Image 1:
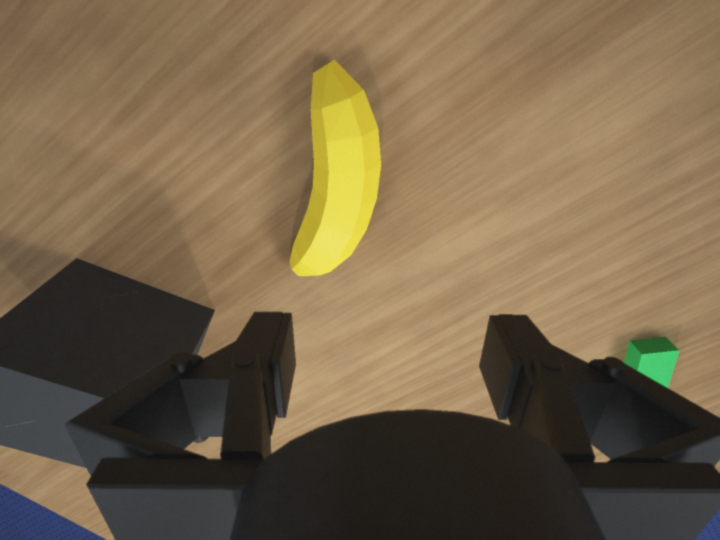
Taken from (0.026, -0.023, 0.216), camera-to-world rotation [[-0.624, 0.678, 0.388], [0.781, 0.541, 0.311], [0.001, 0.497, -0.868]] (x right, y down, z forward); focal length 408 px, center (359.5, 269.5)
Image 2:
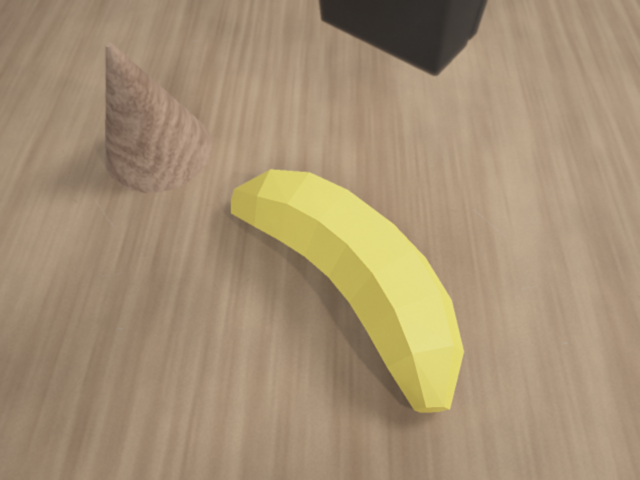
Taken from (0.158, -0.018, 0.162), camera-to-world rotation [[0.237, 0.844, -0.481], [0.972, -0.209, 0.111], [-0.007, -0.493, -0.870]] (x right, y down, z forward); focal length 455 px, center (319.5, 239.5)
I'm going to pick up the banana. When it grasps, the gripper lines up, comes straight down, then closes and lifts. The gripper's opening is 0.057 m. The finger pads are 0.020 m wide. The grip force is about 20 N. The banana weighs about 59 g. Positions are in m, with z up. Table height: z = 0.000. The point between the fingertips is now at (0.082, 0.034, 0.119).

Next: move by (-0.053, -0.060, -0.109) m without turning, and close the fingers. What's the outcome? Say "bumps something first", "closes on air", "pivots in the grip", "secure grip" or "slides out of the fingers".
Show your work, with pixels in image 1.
Open fingertips: (281, 37) and (412, 39)
Their height above the table: 0.010 m
Way in: clear.
Between the pads: nothing. They close 0.001 m to the side of it.
Answer: closes on air

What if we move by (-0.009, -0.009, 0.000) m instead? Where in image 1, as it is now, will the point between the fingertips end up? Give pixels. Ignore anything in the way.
(385, 303)

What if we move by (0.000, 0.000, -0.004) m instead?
(388, 330)

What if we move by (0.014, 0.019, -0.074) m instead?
(390, 278)
